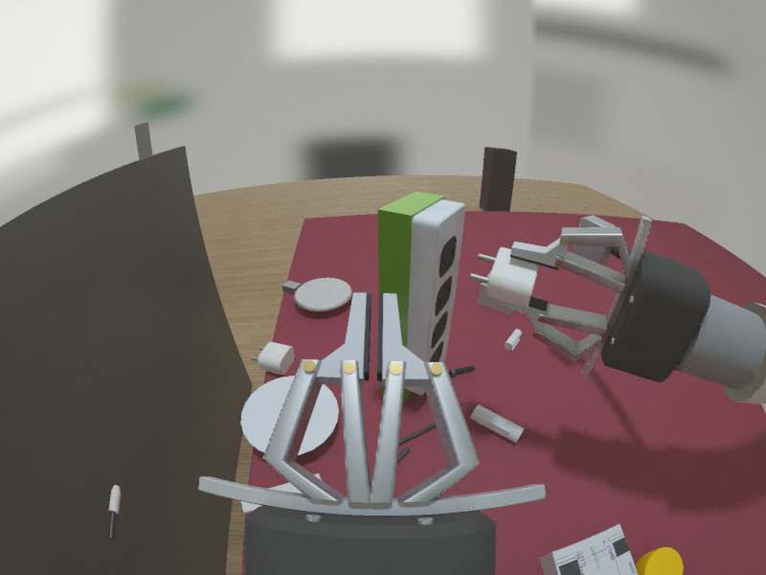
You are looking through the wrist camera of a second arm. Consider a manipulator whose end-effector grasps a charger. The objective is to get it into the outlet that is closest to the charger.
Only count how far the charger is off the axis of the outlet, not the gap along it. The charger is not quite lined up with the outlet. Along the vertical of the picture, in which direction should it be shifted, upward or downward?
Upward
